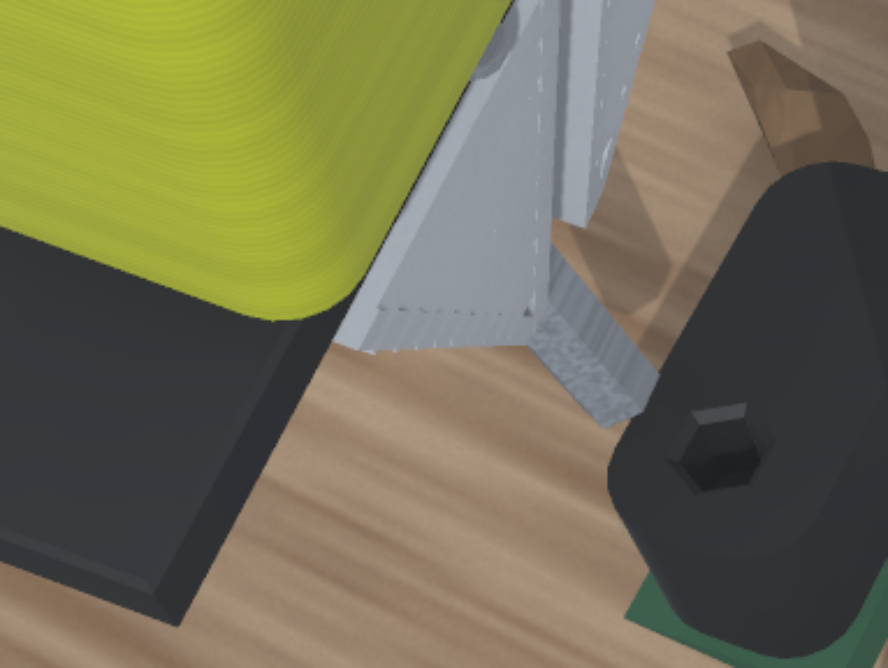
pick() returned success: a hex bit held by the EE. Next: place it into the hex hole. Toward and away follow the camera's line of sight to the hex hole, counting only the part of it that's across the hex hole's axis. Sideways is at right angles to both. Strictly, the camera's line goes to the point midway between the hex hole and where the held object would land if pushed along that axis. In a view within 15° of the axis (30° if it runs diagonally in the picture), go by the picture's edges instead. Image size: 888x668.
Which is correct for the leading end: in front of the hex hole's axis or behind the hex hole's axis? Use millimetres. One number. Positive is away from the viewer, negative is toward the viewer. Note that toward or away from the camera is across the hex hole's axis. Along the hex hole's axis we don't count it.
+7.1
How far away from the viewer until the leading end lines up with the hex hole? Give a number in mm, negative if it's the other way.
-7.1
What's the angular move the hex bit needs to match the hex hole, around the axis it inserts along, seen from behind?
5 degrees clockwise
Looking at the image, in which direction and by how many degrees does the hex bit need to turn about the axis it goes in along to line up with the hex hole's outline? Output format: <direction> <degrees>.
clockwise 5
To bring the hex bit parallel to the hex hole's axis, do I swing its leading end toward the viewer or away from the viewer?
Away
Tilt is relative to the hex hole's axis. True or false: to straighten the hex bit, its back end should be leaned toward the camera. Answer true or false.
true
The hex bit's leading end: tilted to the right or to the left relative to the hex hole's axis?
Right
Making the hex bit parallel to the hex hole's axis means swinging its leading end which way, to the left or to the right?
Left
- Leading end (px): (624, 395)
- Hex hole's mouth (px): (721, 448)
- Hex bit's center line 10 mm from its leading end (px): (572, 335)
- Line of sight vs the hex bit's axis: 52°
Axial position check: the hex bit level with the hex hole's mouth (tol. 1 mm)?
No
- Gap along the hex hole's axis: 6.1 mm
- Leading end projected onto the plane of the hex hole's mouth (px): (640, 427)
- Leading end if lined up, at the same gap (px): (707, 416)
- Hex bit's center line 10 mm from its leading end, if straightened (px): (595, 339)
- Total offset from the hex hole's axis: 10.0 mm
